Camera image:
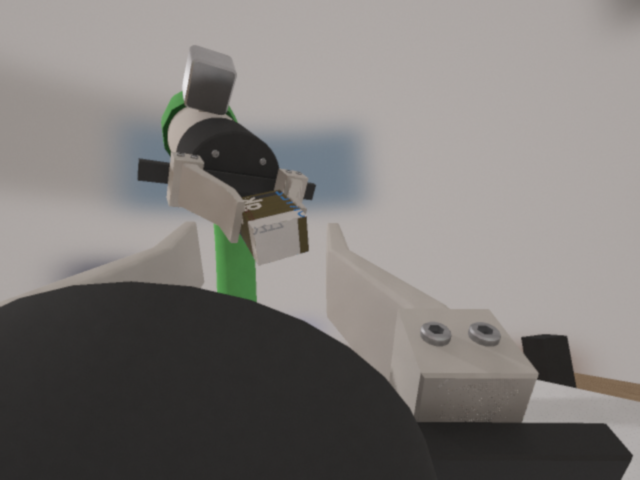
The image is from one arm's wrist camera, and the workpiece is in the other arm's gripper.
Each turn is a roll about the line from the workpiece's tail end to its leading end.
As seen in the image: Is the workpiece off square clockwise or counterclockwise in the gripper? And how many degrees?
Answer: 19 deg counterclockwise
